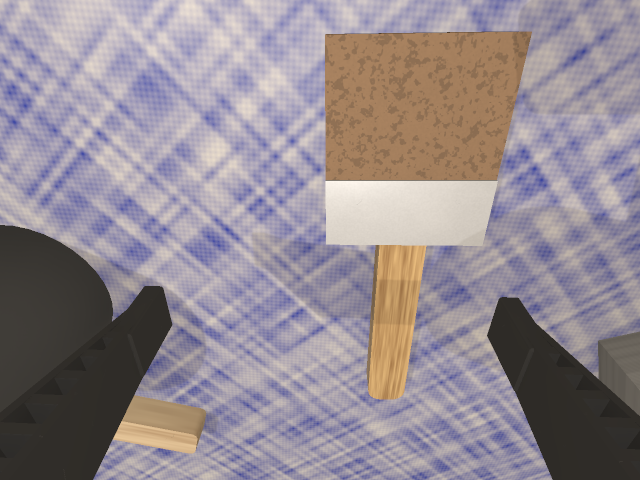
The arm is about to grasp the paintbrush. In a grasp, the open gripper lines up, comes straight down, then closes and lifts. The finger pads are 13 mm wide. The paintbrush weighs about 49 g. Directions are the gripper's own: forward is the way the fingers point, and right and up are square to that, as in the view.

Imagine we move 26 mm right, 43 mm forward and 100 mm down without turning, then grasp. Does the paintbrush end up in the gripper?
No
